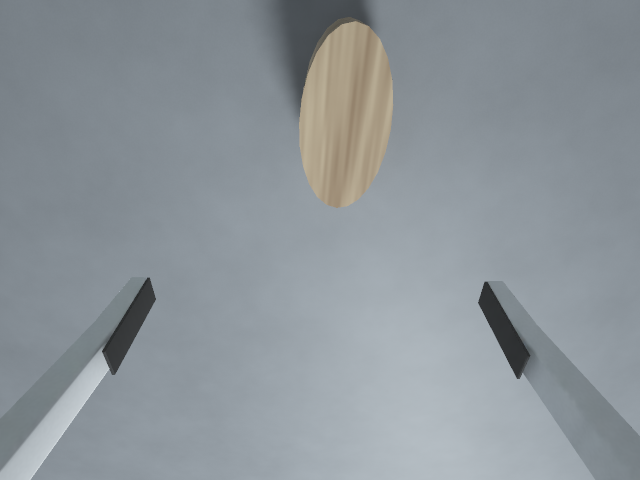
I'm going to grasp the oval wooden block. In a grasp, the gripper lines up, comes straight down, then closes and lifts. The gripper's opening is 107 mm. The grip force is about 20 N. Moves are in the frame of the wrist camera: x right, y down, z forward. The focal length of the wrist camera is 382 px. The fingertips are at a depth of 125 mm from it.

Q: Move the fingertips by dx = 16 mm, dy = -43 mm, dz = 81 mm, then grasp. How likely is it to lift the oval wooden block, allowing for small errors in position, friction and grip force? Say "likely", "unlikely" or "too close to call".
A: unlikely

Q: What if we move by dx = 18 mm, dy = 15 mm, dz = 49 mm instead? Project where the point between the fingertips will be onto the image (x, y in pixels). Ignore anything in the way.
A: (356, 308)

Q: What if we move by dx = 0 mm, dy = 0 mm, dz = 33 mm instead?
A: (318, 279)

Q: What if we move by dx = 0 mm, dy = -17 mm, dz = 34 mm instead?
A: (318, 239)

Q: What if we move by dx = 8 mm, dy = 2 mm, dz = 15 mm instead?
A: (338, 289)
